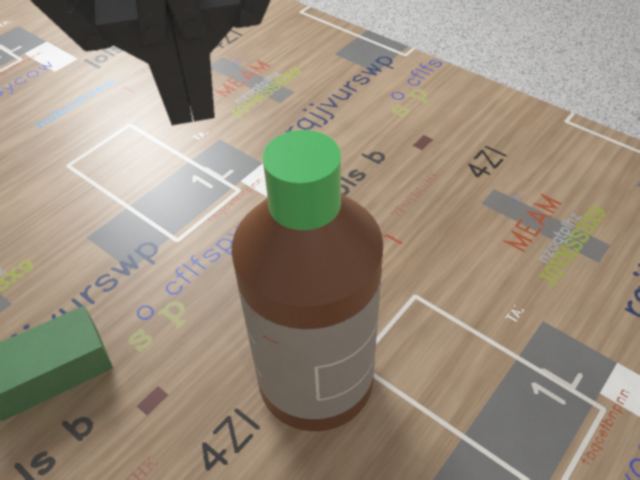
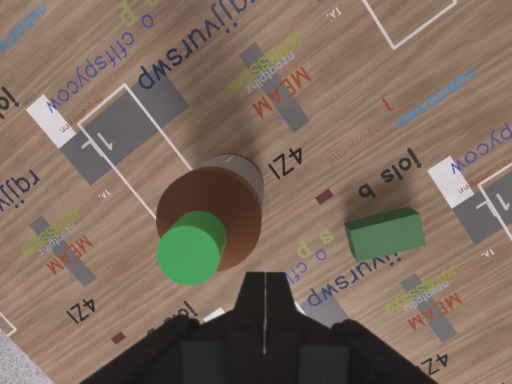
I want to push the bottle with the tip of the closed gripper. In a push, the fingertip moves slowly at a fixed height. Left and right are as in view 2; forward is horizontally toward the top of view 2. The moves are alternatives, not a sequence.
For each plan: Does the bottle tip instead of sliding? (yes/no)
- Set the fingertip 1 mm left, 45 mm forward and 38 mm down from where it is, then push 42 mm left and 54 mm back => yes
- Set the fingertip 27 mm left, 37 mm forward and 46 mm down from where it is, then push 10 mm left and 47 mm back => yes
